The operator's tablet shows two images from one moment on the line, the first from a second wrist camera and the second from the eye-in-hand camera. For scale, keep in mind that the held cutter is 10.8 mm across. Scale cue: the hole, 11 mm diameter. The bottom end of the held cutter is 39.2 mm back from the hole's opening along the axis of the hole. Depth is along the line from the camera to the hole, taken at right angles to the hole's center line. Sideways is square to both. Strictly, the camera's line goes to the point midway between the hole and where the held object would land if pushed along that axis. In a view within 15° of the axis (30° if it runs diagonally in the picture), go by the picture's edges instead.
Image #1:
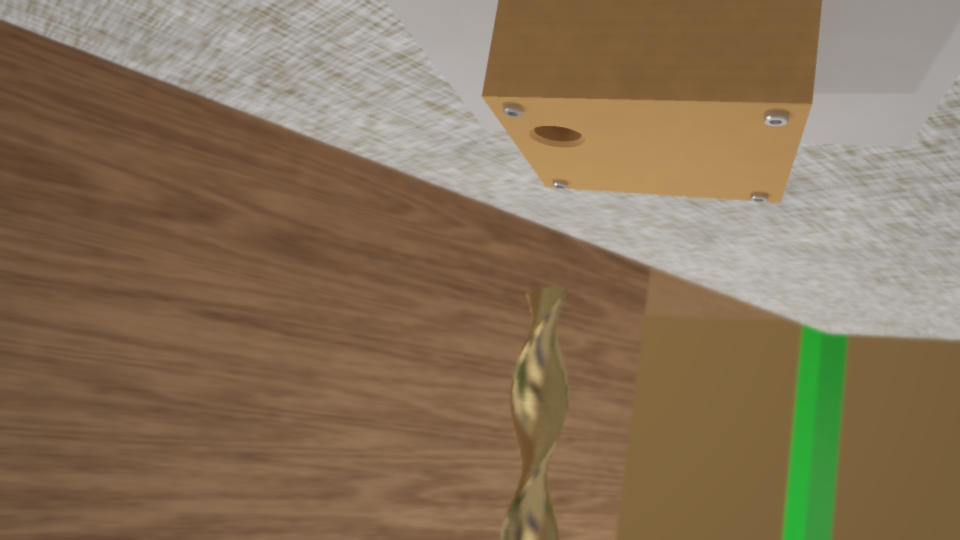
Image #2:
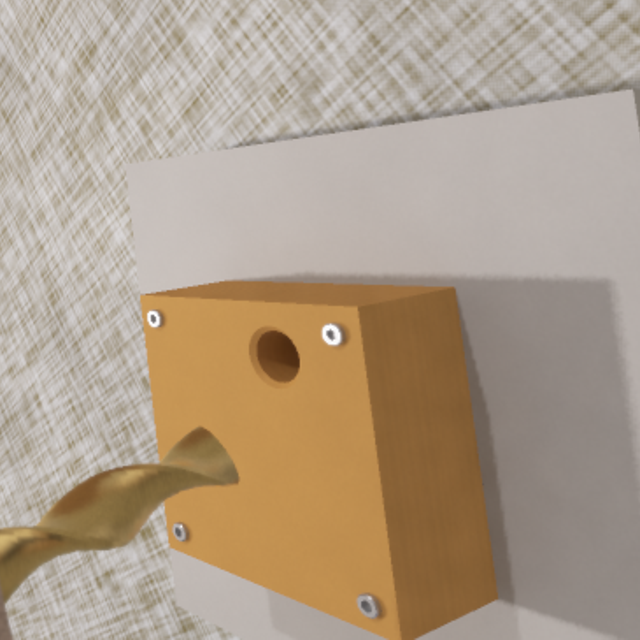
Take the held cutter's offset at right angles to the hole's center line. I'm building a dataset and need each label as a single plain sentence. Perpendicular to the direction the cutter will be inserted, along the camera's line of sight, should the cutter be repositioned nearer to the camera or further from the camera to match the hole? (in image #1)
It should be repositioned further from the camera.
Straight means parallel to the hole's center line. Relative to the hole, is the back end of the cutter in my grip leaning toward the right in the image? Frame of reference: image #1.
Yes
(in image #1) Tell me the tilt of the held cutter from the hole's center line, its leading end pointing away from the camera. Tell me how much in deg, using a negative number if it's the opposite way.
6
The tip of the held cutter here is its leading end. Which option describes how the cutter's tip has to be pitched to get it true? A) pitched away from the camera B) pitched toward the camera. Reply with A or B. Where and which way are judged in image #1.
B
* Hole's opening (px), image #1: [557, 137]
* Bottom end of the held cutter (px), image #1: [546, 292]
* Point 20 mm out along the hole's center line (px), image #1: [544, 220]
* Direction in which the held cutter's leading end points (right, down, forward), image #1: [0.09, -0.96, 0.27]
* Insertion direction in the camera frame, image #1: [0.16, -0.97, 0.16]
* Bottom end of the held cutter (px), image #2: [217, 455]
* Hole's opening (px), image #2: [274, 357]
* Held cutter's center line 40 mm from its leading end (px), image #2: [40, 545]
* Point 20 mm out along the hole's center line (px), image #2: [204, 373]
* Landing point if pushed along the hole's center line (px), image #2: [368, 411]
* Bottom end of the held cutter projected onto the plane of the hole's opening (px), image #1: [575, 99]
